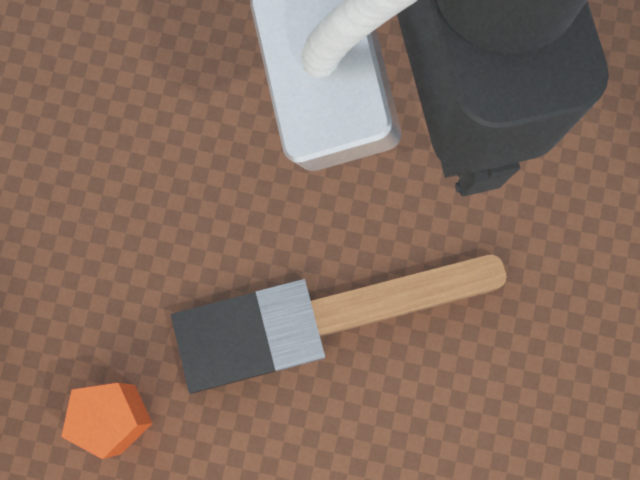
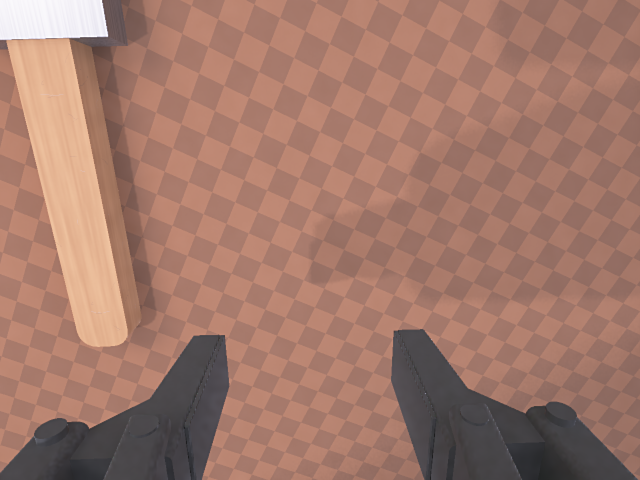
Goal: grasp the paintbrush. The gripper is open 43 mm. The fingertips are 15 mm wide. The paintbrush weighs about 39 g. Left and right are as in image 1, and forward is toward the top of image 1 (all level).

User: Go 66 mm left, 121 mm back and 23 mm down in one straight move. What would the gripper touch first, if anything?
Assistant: Nothing
